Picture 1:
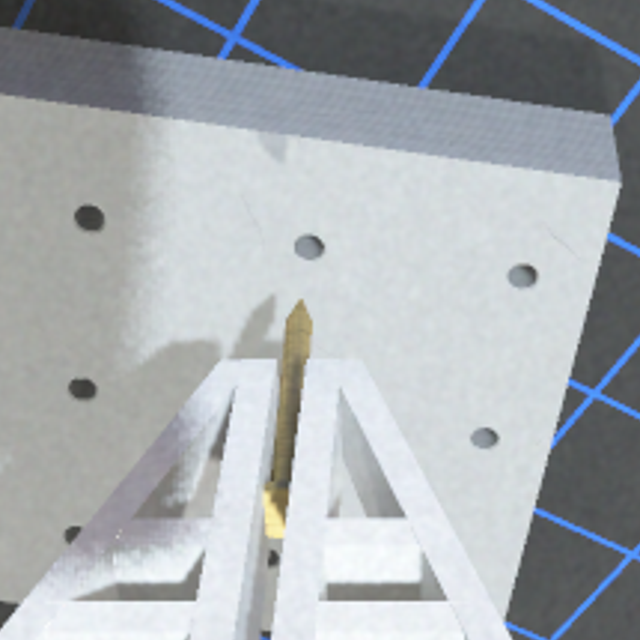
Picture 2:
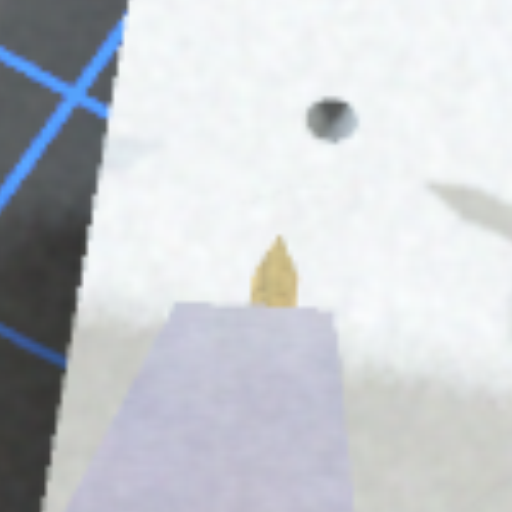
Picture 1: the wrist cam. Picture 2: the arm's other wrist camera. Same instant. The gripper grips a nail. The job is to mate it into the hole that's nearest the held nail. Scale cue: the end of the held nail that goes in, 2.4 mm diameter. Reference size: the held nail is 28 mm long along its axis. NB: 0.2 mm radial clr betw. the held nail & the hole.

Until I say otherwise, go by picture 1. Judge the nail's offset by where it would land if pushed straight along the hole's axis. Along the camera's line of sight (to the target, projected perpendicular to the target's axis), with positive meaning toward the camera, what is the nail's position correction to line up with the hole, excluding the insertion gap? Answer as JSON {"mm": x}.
{"mm": -2}
